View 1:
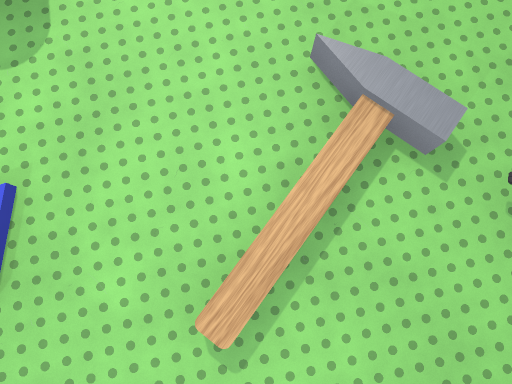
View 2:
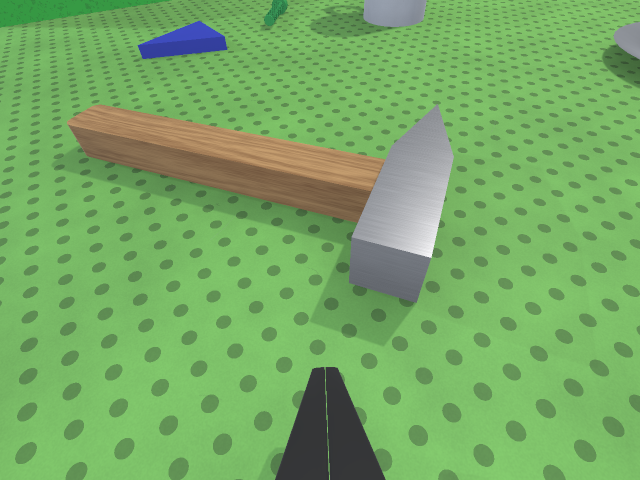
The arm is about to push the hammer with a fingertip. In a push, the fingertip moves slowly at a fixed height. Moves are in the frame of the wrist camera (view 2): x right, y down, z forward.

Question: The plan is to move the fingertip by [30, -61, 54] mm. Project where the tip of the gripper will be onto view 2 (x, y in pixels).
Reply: [385, 203]

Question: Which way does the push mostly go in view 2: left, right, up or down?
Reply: up

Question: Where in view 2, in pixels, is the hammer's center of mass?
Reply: [386, 194]

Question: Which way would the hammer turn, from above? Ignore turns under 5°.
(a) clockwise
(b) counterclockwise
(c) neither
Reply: c
